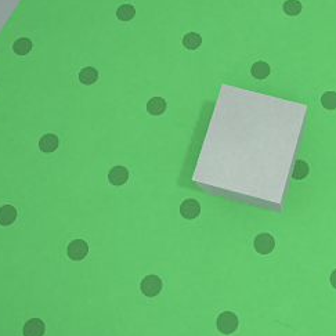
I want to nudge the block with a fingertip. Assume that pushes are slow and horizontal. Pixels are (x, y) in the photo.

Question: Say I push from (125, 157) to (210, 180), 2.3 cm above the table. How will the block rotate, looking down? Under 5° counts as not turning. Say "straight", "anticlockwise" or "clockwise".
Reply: anticlockwise
